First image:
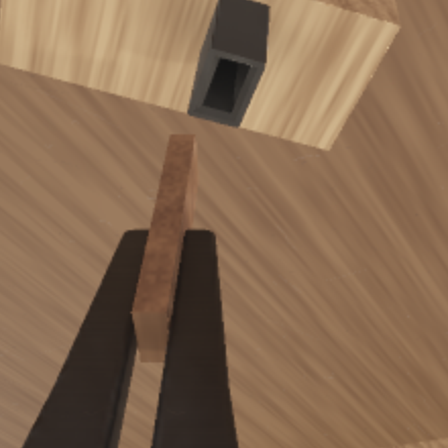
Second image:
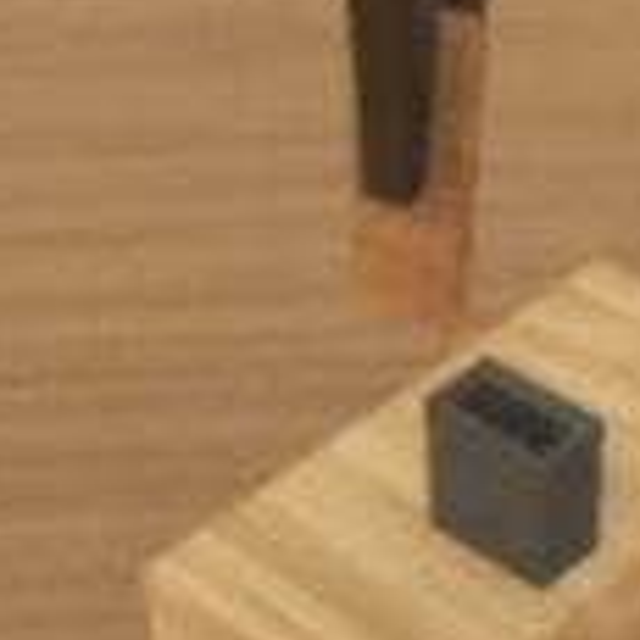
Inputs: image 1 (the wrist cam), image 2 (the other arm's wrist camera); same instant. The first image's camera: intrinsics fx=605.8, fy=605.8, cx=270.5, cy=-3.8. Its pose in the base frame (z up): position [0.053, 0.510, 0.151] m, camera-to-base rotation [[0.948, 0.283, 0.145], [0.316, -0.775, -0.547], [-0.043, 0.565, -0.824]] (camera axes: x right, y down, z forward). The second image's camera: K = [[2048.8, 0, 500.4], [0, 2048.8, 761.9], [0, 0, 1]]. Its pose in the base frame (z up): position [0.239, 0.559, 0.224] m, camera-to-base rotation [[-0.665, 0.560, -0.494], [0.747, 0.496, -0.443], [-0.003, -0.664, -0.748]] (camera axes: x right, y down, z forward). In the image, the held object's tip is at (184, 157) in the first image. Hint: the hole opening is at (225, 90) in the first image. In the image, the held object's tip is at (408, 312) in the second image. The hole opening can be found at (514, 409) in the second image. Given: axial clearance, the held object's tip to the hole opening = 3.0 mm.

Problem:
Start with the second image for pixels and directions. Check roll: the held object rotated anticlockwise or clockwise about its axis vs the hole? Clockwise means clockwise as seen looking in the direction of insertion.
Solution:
Anticlockwise
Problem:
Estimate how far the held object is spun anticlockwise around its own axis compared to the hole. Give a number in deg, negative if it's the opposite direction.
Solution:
19
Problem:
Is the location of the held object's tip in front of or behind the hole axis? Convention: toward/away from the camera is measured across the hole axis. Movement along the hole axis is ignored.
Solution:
Behind
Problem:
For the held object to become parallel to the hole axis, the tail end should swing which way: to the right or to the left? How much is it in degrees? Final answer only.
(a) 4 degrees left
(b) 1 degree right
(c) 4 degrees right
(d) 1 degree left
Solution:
a
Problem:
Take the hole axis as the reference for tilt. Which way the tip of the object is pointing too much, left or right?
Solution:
It points too much to the left.
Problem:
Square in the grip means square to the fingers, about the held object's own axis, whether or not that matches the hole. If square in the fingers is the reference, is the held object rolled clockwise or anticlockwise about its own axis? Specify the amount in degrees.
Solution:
0 degrees
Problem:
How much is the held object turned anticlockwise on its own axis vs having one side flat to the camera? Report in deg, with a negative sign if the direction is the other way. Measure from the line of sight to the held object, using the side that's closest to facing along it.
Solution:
-23
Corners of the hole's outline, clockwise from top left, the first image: (219, 61), (250, 69), (230, 117), (201, 109)
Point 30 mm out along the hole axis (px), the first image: (209, 194)
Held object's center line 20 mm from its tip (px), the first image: (173, 220)
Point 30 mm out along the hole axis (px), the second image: (514, 223)
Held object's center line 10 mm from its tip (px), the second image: (411, 256)
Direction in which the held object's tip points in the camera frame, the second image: [-0.07, 0.60, 0.80]
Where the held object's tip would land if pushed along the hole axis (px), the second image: (409, 329)
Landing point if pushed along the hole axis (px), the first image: (186, 148)
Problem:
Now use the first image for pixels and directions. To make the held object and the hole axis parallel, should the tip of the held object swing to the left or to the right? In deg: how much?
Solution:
Right, 1 degree
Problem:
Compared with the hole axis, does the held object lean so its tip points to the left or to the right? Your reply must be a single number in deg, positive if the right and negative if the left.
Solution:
-1
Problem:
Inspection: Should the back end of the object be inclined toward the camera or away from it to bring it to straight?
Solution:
The back end should be inclined 6° away from the camera.
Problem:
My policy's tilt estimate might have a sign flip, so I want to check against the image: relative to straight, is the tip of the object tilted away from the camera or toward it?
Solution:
The tip is tilted away from the camera.
